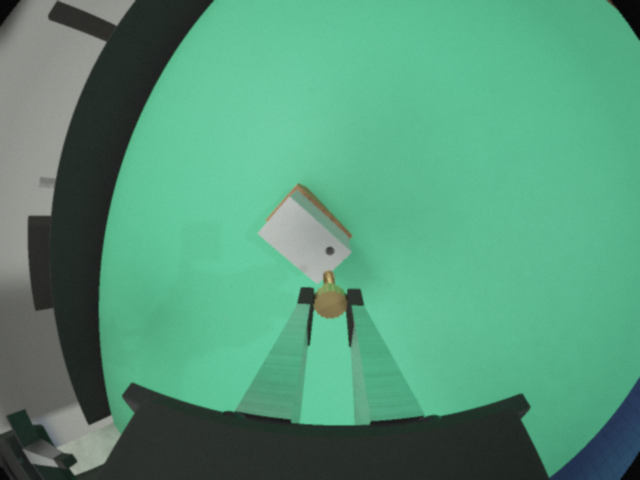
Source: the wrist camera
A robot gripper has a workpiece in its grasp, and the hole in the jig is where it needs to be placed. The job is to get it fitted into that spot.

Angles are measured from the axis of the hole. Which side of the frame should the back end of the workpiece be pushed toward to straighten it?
Left
